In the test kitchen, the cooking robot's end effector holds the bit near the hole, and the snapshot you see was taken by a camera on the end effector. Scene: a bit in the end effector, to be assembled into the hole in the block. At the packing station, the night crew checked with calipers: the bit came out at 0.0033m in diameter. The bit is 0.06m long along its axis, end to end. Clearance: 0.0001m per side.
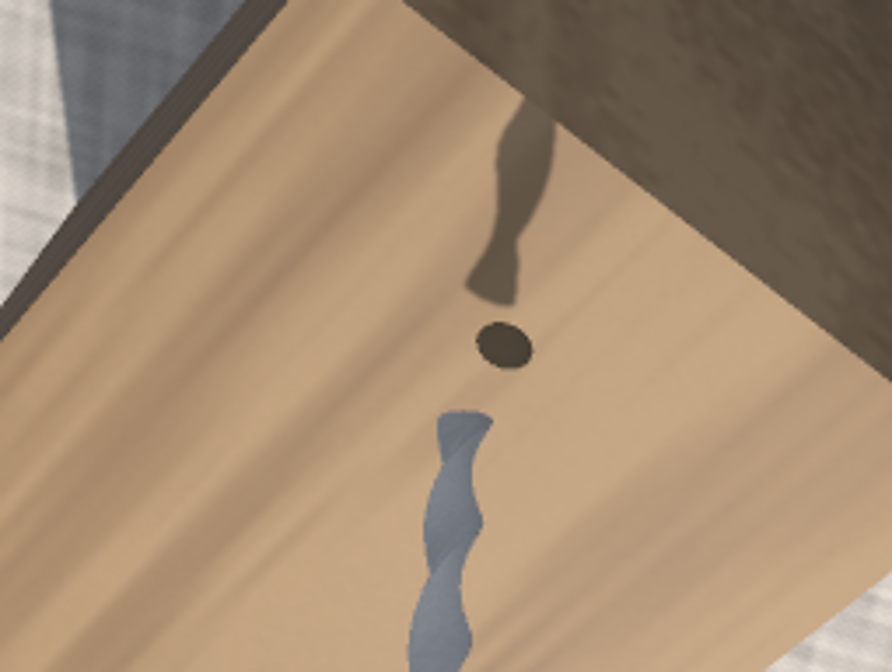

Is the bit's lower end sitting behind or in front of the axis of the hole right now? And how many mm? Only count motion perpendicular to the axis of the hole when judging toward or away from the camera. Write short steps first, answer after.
Leading end at [465, 420], hole at [504, 346]
Gap along the axis ≈ 4.5 mm
Pushed straight in, it lands at [485, 366]
Its miss has a component of 26.4 px away from the viewer
Scale that way ≈ 12.72 px/mm
Offset = 26.4 / 12.72 = 2.1 mm
Answer: 2.1 mm behind
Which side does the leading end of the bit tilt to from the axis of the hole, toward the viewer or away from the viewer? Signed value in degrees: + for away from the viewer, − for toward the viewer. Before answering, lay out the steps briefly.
Leading end at [465, 420]
10 mm back along its center line: [450, 549]
If it were straight, that would be at [413, 554]
The difference has a component of 15.9 px toward the viewer
At about 13.49 px/mm, that's 15.9 / 13.49 = 1.2 mm
Its rear end leans asin(1.2 / 10) = 7° that way, so its leading end points away from the viewer
Answer: +7
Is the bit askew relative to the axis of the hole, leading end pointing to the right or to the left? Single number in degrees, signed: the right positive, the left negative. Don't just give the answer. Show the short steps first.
Leading end at [465, 420]
10 mm back along its center line: [450, 549]
If it were straight, that would be at [413, 554]
The difference has a component of 32.7 px to the right
At about 18.7 px/mm, that's 32.7 / 18.7 = 1.7 mm
Its rear end leans asin(1.7 / 10) = 10° that way, so its leading end points to the left
Answer: -10
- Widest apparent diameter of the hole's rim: 58 px
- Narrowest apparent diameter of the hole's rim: 44 px
